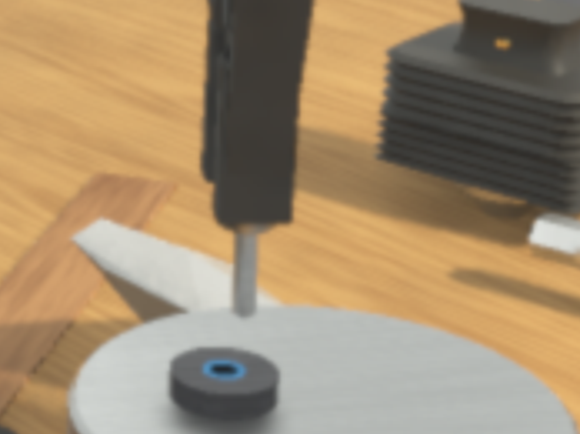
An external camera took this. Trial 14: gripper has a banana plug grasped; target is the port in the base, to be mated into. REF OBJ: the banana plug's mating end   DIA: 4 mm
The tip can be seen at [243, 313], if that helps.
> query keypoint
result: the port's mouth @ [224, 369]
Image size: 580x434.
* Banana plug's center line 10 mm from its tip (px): [245, 261]
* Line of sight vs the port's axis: 64°
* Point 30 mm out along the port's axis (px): [233, 200]
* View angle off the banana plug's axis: 58°

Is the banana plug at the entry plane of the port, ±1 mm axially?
No
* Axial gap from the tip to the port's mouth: 7.7 mm
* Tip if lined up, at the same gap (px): [226, 327]
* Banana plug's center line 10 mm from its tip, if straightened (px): [246, 258]
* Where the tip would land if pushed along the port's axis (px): [241, 355]

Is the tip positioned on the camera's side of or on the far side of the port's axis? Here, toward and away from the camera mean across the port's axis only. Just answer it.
Far side

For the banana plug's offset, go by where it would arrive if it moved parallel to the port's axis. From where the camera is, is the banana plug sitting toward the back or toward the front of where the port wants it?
back

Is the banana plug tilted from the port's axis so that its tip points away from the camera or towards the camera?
Away

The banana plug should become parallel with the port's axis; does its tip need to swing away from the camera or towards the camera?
Towards
